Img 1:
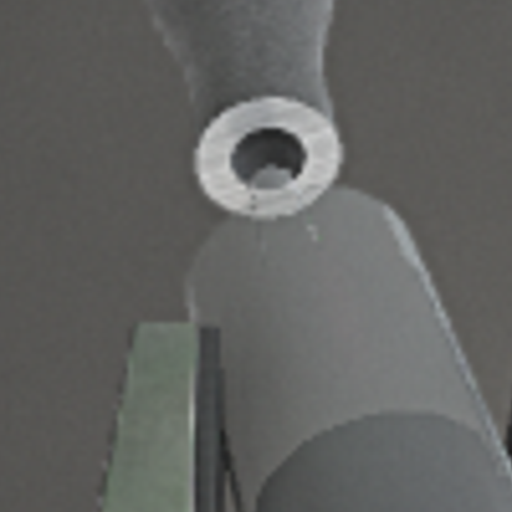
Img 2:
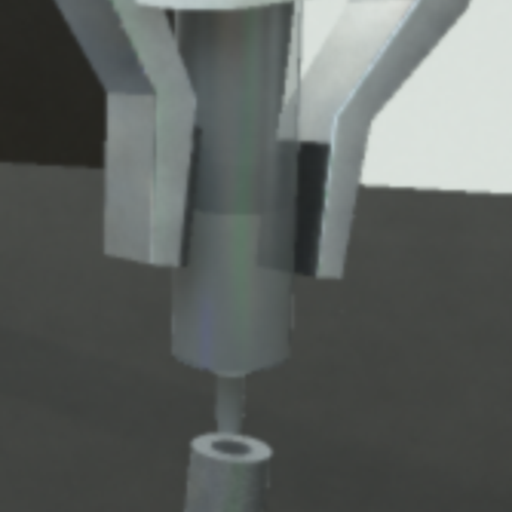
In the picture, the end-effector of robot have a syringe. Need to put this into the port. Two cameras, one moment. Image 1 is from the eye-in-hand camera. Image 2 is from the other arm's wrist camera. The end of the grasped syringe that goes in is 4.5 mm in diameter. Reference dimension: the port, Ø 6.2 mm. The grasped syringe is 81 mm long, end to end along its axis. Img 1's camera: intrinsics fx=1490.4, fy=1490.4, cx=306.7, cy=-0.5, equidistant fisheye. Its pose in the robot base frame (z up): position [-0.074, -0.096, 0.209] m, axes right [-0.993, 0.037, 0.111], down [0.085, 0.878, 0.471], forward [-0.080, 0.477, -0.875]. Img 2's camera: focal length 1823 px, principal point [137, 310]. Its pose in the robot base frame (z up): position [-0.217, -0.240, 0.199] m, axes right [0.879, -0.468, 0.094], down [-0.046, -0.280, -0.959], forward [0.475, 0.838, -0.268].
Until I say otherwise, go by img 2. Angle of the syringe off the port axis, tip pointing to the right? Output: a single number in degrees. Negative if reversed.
5

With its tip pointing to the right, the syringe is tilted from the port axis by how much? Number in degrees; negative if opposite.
5

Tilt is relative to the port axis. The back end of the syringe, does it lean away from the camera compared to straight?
No

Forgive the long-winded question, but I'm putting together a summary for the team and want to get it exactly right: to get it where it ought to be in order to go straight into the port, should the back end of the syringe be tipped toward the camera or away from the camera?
Away

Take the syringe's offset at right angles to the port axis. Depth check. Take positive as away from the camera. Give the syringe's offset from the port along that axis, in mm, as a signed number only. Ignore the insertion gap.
+1.1

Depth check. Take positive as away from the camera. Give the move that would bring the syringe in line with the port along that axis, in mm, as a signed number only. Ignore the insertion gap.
-1.1
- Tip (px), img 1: [270, 185]
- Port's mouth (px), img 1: [268, 159]
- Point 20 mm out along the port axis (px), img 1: [294, 318]
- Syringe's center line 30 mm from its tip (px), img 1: [357, 446]
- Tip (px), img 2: [229, 432]
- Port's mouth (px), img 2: [231, 447]
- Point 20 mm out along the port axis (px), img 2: [246, 316]
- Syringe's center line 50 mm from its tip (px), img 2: [237, 96]
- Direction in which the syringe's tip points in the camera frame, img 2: [-0.01, 0.95, 0.31]
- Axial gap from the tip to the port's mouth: 2.0 mm
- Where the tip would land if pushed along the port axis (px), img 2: [228, 444]
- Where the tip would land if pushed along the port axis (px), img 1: [268, 171]

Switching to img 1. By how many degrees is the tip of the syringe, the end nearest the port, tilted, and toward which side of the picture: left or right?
6° to the left

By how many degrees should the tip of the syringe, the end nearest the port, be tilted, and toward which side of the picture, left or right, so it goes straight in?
6° to the right
